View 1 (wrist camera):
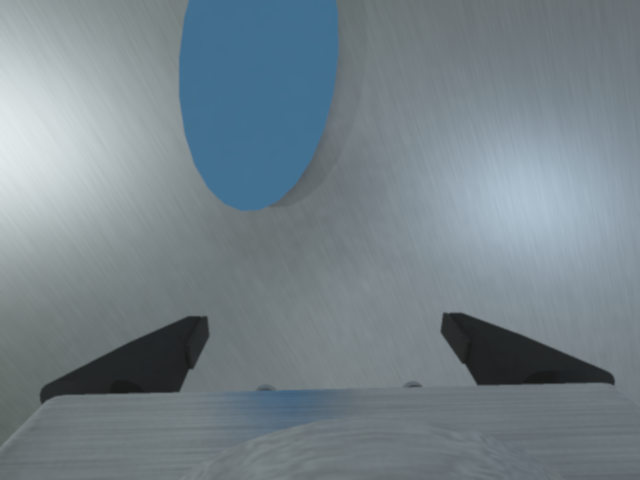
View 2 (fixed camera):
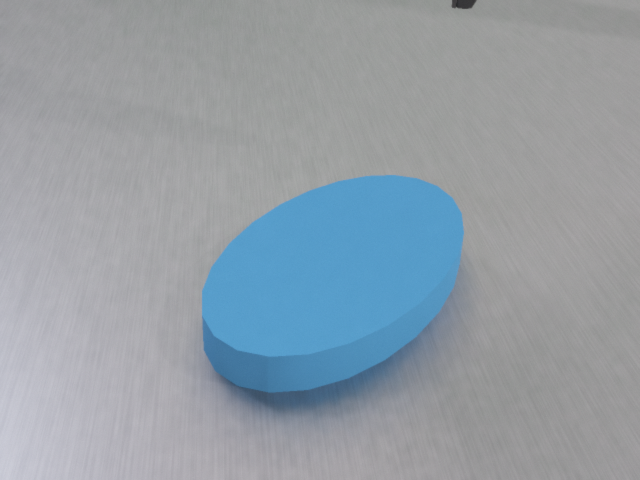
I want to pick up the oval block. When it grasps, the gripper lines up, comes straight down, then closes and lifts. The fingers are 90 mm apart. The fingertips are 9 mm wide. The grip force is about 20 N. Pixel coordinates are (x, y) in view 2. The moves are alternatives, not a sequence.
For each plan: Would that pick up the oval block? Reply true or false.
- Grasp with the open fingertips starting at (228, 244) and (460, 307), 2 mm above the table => true
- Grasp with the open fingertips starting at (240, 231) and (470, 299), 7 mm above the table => true
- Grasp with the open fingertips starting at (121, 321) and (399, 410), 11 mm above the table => false
